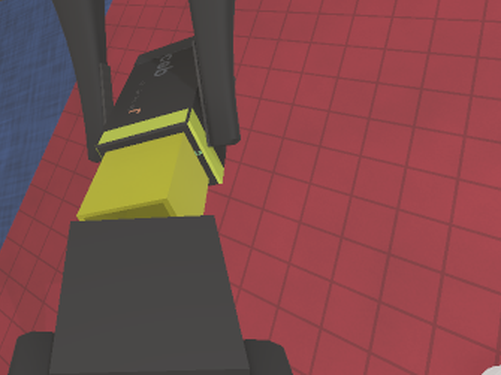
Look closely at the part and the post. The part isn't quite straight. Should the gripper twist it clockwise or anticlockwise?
anticlockwise

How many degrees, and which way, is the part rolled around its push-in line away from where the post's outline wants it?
23° clockwise.

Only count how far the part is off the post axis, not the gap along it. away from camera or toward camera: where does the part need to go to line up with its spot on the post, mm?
away from camera, 4.9 mm

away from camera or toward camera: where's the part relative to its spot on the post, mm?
toward camera, 4.9 mm

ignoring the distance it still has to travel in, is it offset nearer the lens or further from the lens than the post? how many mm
nearer the lens, 4.9 mm

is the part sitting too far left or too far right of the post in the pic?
too far right

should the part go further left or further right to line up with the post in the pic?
further left

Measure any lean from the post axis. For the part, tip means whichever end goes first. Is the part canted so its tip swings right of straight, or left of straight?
Left

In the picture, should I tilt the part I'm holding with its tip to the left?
No

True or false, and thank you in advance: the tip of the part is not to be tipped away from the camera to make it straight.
True
